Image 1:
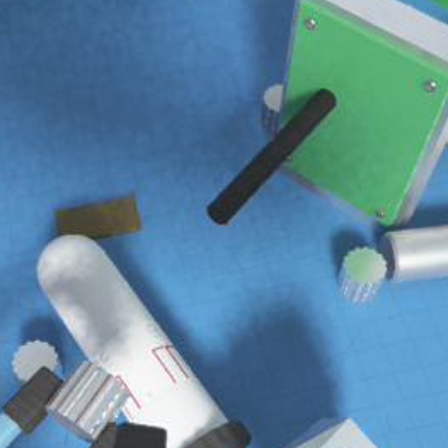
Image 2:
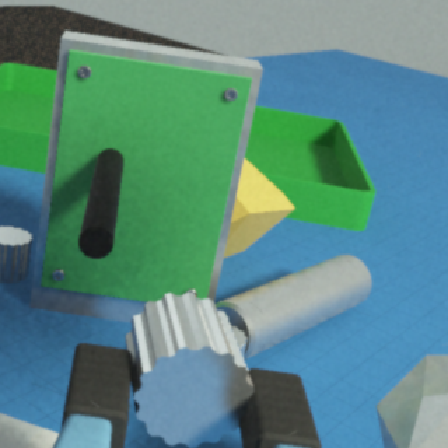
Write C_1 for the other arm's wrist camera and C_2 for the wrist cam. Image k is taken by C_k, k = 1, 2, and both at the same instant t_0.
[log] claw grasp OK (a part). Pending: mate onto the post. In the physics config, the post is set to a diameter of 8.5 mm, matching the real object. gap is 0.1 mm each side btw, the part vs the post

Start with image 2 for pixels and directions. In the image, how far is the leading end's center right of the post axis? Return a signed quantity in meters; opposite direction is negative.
0.017
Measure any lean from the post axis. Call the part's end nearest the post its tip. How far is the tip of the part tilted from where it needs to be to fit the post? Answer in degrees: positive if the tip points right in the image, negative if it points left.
-6.7°
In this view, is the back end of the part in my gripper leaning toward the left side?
No
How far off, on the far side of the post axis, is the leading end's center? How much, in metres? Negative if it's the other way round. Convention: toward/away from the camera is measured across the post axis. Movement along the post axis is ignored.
-0.015
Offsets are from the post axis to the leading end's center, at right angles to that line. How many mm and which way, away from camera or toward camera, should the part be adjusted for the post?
15 mm away from the camera.
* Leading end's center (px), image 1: (105, 379)
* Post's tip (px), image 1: (215, 216)
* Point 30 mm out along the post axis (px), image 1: (155, 280)
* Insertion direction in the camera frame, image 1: [0.63, -0.70, 0.35]
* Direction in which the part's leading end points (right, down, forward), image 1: [0.53, -0.75, 0.38]
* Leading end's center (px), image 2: (178, 339)
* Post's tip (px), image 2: (95, 244)
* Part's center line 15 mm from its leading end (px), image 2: (194, 397)
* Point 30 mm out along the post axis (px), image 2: (85, 303)
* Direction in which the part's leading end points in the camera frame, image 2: [-0.08, -0.37, 0.92]
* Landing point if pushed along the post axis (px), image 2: (171, 189)
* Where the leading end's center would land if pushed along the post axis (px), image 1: (257, 211)
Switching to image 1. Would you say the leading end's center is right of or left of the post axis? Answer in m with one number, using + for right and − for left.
0.009
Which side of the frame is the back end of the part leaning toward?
Right
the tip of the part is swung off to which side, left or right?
left
